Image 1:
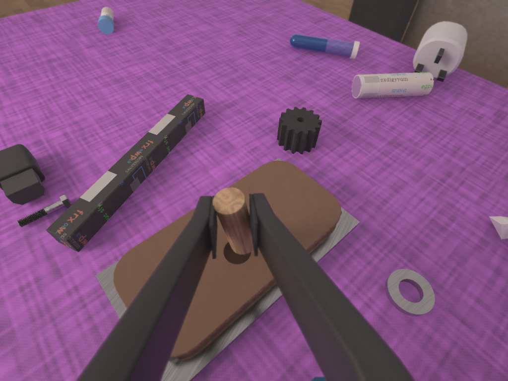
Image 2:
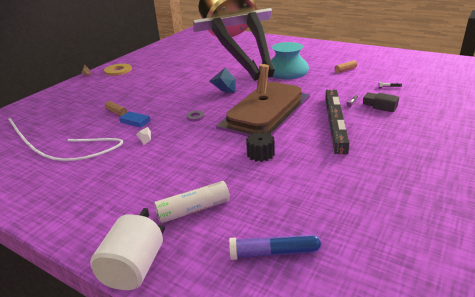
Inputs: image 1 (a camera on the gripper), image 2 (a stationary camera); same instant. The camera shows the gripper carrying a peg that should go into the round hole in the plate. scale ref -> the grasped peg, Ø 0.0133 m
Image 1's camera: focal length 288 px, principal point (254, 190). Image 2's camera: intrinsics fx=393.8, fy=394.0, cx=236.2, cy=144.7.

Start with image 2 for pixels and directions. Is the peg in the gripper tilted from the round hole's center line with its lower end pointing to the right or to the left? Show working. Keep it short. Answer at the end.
Lower end at (260, 92)
30 mm back along its center line: (263, 71)
If it were straight, that would be at (260, 72)
The difference has a component of 3.1 px to the right
At about 0.74 px/mm, that's 3.1 / 0.74 = 4.2 mm
Its back end leans asin(4.2 / 30) = 8° that way, so its lower end points to the left
Answer: left
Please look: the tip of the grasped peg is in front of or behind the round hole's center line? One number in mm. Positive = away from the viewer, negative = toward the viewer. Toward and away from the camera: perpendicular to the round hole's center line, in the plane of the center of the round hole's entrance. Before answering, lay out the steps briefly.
Image 2: lower end at (260, 92), round hole at (263, 97)
Image 1: lower end at (243, 242), round hole at (237, 251)
Let g be the gap along the axis, d the offset away from image 2's camera, and s the offset to the right in image 2
s ≈ -2.9 mm
In image 2 it looks 7.5 mm out along the axis: 0.91 g + 0.42 d = 7.5
In image 1 it looks 4.2 mm out along the axis: 0.44 g - 0.82 d + 0.36 s = 4.2
Solving: g = 9.0 mm, d = -1.6 mm
Answer: -1.6
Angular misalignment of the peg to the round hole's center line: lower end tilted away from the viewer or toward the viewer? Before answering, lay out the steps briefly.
If it were straight, the peg would be seen about 66° from end-on
It's seen about 70° from end-on
Its back end leans 70 - 66 = 4° away from the viewer, so its lower end points toward the viewer
Answer: toward
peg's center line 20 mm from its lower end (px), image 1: (236, 223)
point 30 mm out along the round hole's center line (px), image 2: (262, 77)
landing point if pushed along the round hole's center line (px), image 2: (261, 98)
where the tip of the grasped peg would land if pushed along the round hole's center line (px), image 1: (243, 250)
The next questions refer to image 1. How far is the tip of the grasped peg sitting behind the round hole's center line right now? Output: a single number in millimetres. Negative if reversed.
0.3
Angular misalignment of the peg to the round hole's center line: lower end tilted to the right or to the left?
right
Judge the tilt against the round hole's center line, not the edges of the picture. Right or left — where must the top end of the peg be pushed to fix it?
It must be pushed to the right.
